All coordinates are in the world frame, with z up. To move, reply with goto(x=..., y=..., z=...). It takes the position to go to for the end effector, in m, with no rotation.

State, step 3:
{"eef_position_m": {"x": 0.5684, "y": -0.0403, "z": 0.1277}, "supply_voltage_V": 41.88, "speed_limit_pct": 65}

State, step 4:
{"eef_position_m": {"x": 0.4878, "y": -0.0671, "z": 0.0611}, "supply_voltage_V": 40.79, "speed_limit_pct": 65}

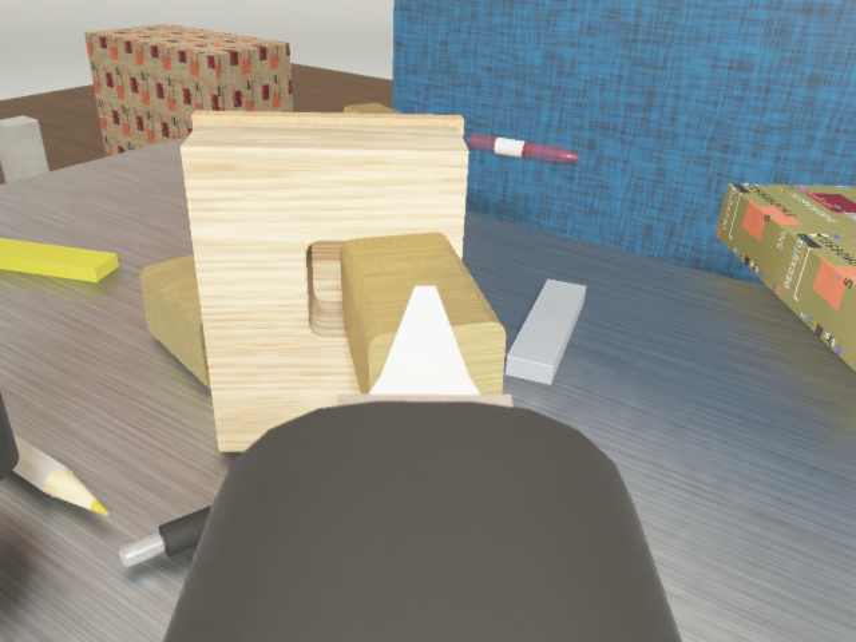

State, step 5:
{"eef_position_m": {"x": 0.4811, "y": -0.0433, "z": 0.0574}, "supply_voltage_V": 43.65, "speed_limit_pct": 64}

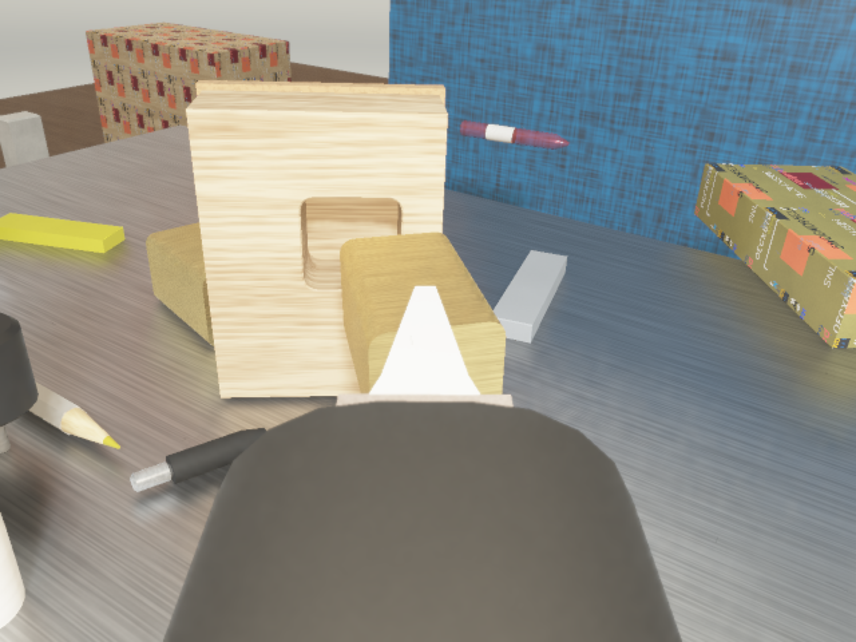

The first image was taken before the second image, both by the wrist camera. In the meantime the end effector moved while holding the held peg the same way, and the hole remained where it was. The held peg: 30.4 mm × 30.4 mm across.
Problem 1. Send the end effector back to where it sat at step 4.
goto(x=0.4878, y=-0.0671, z=0.0611)

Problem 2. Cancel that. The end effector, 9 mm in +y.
goto(x=0.4811, y=-0.0343, z=0.0574)
